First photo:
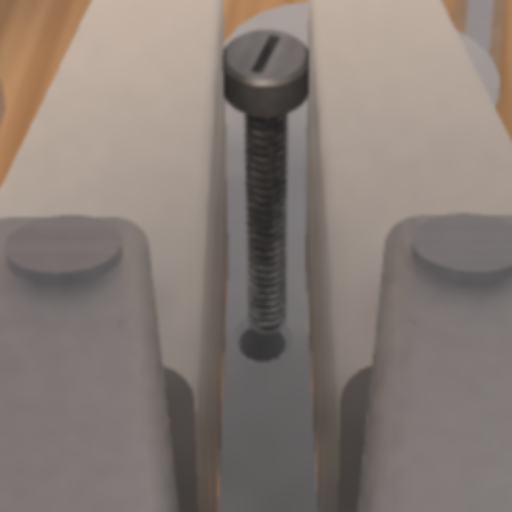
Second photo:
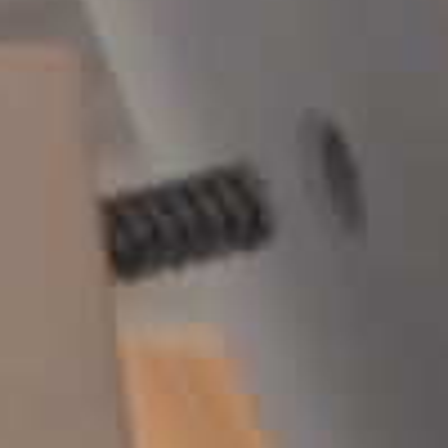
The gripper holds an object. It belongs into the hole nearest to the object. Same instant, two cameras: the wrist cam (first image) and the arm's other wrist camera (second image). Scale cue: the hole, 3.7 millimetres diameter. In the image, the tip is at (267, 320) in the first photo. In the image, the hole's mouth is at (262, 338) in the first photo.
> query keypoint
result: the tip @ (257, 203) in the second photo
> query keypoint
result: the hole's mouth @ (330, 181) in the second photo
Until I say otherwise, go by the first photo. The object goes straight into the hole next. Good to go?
Yes. It's lined up and straight, so slide it straight in.
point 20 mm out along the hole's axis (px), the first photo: (260, 149)
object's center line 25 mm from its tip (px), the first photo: (265, 66)
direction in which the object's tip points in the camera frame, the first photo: [0.01, 0.72, 0.69]
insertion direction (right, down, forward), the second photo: [0.96, -0.22, 0.18]
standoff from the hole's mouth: 3 mm
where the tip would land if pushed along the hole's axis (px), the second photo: (338, 183)
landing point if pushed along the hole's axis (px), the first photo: (267, 343)
